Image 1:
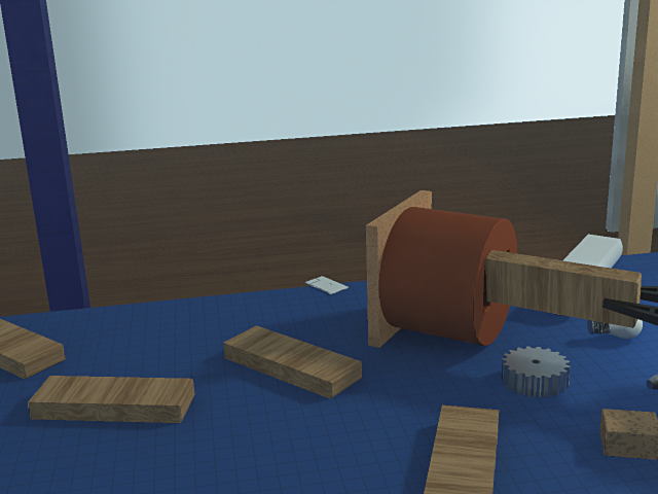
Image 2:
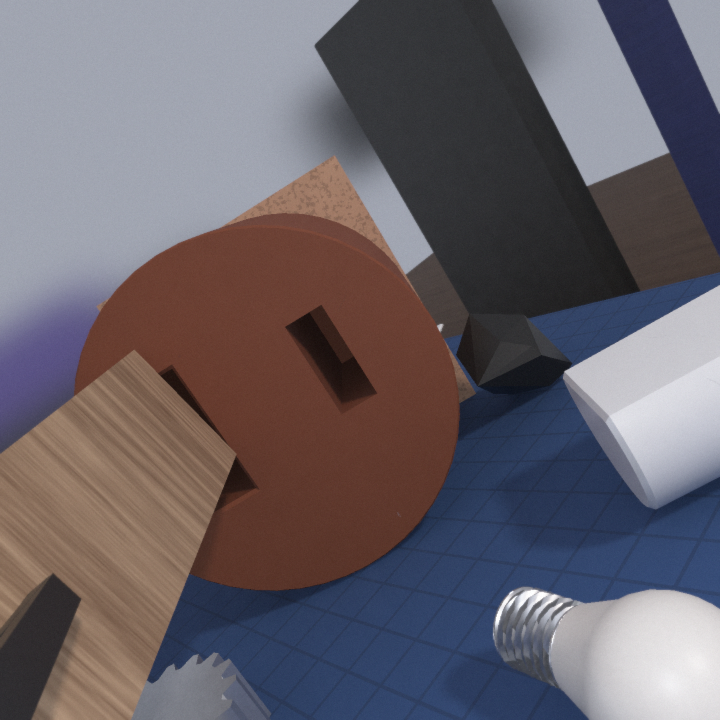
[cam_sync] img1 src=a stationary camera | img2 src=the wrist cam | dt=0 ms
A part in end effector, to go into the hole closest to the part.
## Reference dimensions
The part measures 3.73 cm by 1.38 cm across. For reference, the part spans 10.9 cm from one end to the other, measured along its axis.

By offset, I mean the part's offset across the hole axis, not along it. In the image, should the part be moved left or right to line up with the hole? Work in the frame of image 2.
Right
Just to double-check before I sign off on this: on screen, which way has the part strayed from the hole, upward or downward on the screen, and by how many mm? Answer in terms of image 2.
Upward, 8 mm
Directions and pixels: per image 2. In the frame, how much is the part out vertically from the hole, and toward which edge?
8 mm, toward the top edge
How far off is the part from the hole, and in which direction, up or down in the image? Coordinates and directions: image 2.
8 mm up
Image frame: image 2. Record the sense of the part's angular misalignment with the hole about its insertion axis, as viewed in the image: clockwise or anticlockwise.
anticlockwise
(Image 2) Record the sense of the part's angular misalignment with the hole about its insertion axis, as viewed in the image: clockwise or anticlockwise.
anticlockwise
